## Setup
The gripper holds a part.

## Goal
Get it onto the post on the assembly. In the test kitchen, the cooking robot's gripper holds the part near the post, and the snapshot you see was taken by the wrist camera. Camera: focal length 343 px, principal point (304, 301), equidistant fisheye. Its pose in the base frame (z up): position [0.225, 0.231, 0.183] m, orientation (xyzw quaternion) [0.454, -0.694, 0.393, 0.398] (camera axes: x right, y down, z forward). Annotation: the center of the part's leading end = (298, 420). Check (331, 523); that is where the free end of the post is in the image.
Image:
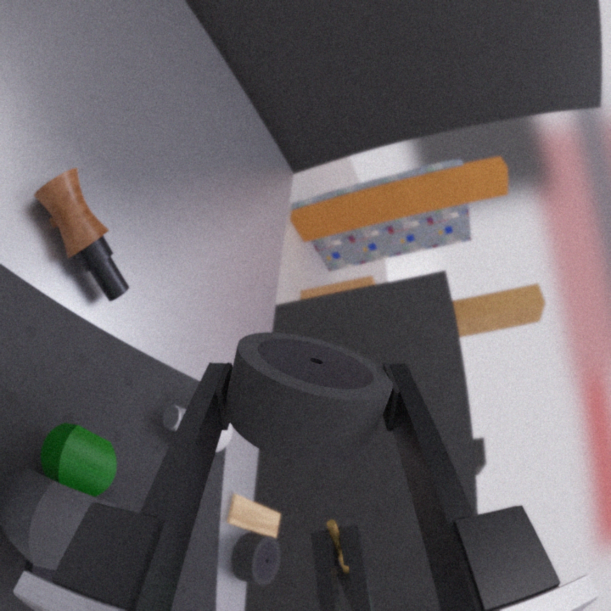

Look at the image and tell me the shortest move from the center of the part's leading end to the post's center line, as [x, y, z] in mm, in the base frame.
[-0.2, 3.7, 1.6]
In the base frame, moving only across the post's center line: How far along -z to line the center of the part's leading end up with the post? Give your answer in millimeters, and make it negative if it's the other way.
-1.6
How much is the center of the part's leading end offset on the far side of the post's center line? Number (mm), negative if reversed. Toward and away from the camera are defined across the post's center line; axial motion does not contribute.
+4.0
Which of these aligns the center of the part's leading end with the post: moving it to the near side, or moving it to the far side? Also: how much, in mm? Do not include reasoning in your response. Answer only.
near side, 4.0 mm
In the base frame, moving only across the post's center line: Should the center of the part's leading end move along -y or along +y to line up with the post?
+y
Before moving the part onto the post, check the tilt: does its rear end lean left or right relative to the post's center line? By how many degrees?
right, 29 deg
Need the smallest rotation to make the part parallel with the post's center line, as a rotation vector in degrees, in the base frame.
[-2, 25, 13]
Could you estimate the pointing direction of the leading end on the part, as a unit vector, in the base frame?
[-0.86, 0.19, -0.47]
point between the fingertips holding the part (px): (307, 383)
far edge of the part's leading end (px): (289, 387)
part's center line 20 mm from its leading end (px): (315, 366)
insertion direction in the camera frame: [0.23, 0.94, 0.24]
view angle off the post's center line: 39 deg
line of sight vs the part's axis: 61 deg
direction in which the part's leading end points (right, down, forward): [-0.25, 0.95, 0.17]
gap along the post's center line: 51.3 mm
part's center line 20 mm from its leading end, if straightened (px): (283, 367)
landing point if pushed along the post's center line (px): (329, 516)
